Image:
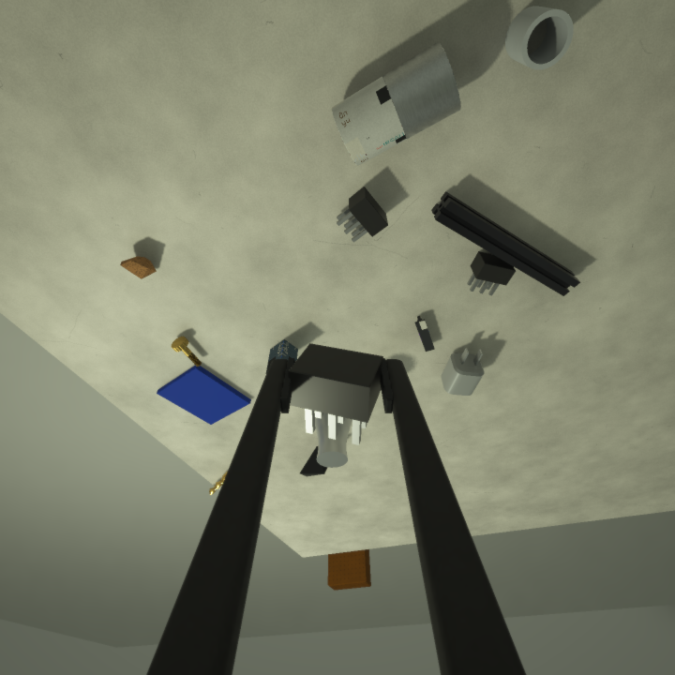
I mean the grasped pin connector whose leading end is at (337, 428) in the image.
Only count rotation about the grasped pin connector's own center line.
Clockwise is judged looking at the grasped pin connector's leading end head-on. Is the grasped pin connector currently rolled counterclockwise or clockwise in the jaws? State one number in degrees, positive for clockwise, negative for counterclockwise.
-18.6
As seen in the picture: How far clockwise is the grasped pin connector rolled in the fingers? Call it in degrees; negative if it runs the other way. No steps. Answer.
18.6
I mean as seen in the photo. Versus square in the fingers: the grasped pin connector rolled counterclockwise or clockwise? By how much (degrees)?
18.6 degrees clockwise
